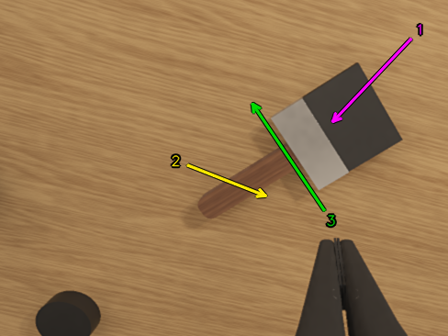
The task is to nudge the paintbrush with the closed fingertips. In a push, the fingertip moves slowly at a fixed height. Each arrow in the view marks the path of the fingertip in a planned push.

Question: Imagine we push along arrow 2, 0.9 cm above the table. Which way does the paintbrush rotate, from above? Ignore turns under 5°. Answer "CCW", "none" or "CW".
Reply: CCW
